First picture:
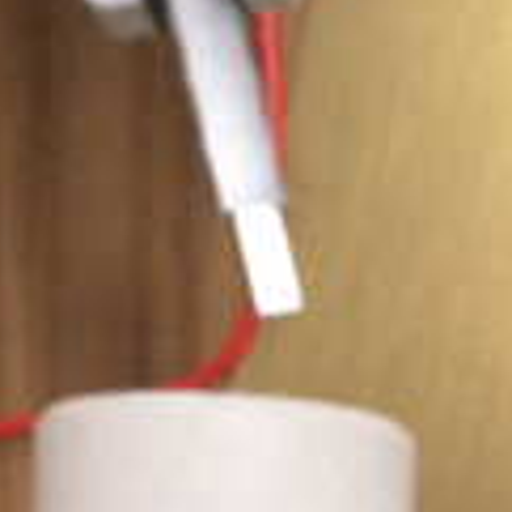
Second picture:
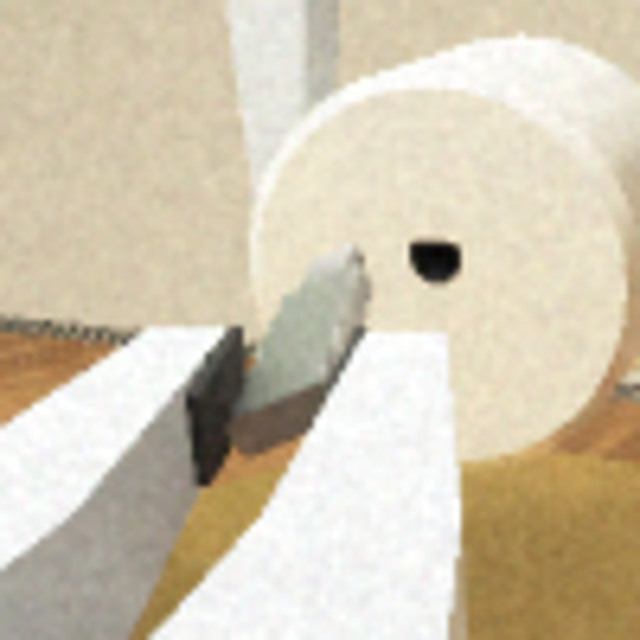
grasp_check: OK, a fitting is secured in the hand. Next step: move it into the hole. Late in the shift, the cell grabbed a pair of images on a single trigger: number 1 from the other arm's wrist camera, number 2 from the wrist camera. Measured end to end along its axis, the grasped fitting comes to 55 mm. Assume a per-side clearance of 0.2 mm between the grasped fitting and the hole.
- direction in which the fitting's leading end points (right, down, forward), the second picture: [-0.09, -0.35, 0.93]
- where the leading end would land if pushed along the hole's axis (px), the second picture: (378, 240)
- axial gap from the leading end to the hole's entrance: 14.1 mm
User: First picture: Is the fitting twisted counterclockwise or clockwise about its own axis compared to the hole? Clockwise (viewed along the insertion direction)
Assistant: counterclockwise
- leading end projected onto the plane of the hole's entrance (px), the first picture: (276, 420)
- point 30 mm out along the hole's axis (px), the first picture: (231, 201)
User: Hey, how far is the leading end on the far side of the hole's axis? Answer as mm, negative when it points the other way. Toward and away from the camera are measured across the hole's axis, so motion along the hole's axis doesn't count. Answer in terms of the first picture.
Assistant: -3.5
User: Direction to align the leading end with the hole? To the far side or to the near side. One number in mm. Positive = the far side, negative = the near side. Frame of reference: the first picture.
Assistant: 3.5
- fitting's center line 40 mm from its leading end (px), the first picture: (207, 32)
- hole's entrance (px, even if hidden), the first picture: (227, 421)
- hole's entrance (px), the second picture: (435, 257)
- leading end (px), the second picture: (338, 265)
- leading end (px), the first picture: (278, 315)
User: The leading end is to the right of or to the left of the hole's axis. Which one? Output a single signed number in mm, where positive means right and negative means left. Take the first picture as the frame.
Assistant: 6.6
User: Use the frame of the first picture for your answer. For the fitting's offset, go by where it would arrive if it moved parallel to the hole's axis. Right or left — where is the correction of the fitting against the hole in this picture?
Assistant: Left
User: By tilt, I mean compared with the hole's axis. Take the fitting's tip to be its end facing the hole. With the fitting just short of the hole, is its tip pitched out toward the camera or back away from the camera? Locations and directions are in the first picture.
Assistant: Out toward the camera
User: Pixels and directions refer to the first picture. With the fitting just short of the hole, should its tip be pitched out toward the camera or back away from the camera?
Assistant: Back away from the camera
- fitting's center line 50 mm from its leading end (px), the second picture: (289, 403)
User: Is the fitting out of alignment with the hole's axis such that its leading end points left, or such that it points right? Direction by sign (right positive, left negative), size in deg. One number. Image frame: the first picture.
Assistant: 15
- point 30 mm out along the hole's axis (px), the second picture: (349, 316)
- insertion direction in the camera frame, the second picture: [0.18, -0.31, 0.93]
